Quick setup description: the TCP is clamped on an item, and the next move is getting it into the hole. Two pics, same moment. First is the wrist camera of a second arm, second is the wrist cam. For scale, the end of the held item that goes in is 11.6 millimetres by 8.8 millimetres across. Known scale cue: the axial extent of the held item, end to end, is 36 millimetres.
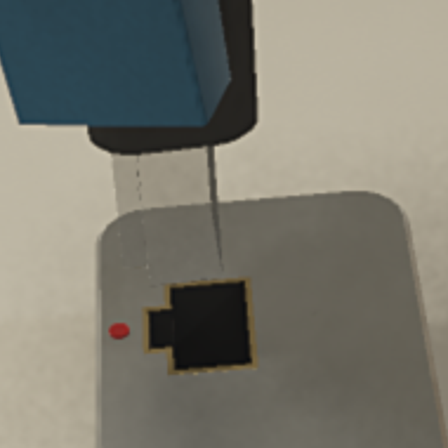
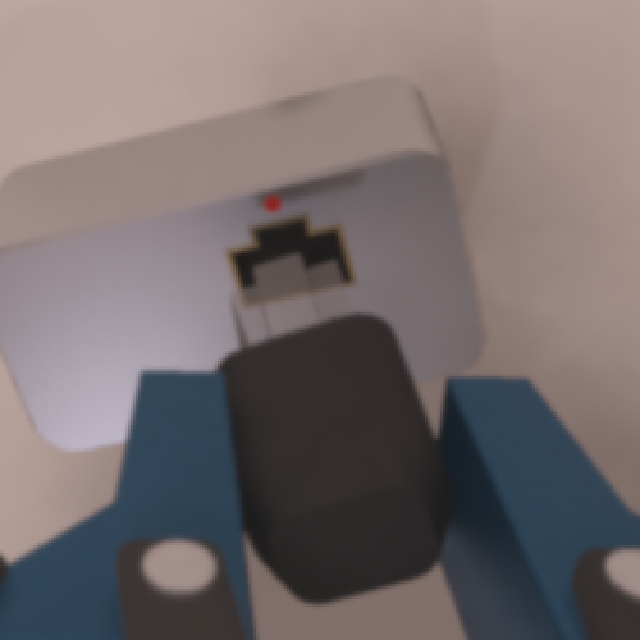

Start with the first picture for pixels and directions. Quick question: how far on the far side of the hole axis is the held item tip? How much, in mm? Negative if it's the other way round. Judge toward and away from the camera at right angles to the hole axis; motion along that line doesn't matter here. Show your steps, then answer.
The first picture: tip at (181, 248), hole at (209, 325)
The second picture: tip at (291, 300), hole at (291, 267)
Let g be the gap along the axis, d the offset away from the first picture's camera, and s the offset to the right in the first picture
s ≈ -2.1 mm
In the first picture it looks 7.2 mm out along the axis: 0.77 g + 0.64 d = 7.2
In the second picture it looks -0.4 mm across the axis (right is positive): 0.99 d + 0.15 s = -0.4
Solving: g = 9.4 mm, d = -0.1 mm
=> -0.1

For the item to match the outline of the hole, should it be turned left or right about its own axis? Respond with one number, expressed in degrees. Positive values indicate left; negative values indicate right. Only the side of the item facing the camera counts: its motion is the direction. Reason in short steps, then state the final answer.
Across its tip, its midline runs from (133, 254) to (228, 242)
Matched to the hole, that would run from (133, 252) to (229, 244)
So it's rolled about 3° right
=> 3

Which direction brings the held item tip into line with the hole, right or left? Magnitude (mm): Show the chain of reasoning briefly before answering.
Tip at (181, 248), hole at (209, 325)
Gap along the axis ≈ 9.5 mm
Pushed straight in, it lands at (188, 328)
Its miss has a component of 21.7 px left
Scale that way ≈ 10.48 px/mm
Offset = 21.7 / 10.48 = 2.1 mm
=> 2.1 mm right

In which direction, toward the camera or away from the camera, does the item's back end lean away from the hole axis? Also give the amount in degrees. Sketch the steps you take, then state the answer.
Tip at (181, 248)
10 mm back along its center line: (173, 152)
If it were straight, that would be at (173, 157)
The difference has a component of 5.2 px away from the camera
At about 6.65 px/mm, that's 5.2 / 6.65 = 0.8 mm
Its back end leans asin(0.8 / 10) = 5° that way, so its tip points toward the camera
=> 5° away
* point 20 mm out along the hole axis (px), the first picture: (196, 149)
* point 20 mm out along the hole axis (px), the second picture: (304, 376)
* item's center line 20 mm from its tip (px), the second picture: (322, 421)
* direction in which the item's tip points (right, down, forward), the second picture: [-0.02, -0.47, 0.88]
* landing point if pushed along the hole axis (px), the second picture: (285, 252)

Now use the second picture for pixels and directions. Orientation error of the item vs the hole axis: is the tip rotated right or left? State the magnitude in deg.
4° left

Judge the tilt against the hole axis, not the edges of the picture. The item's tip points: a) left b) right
a
